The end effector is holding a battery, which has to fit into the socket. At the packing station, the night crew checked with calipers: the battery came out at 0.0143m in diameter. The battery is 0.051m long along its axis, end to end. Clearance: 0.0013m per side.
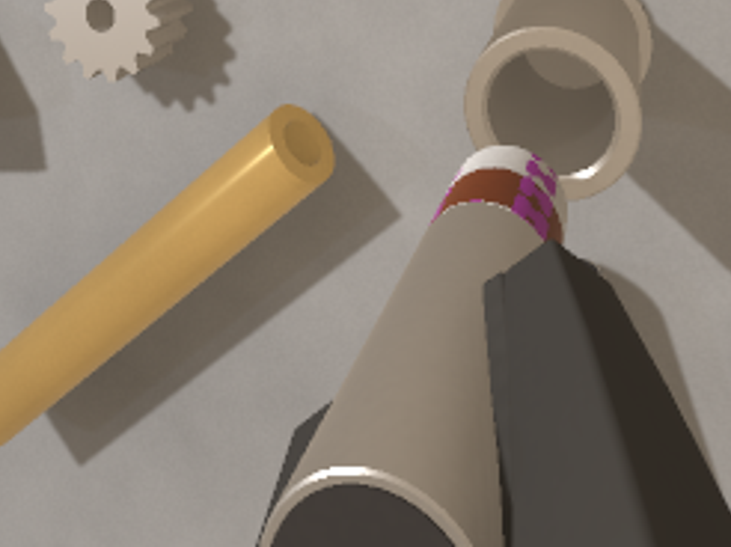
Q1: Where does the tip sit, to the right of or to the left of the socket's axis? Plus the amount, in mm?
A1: left, 1.7 mm
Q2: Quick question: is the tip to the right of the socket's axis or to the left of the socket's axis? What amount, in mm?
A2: left, 1.7 mm
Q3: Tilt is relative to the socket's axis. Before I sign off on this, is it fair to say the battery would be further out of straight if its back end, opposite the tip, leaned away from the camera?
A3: No
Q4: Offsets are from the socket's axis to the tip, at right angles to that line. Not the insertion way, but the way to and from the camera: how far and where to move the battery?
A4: 9.1 mm closer to the camera
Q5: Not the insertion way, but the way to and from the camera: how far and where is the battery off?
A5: 9.1 mm too far from the camera
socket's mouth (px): (549, 115)
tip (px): (509, 203)
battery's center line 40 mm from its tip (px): (420, 465)
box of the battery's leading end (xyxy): [452, 144, 567, 263]
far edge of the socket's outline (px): (532, 173)
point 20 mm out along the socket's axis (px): (527, 195)
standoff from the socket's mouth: 7.5 mm
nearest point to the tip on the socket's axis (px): (542, 141)
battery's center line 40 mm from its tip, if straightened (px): (410, 516)
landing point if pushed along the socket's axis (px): (518, 173)
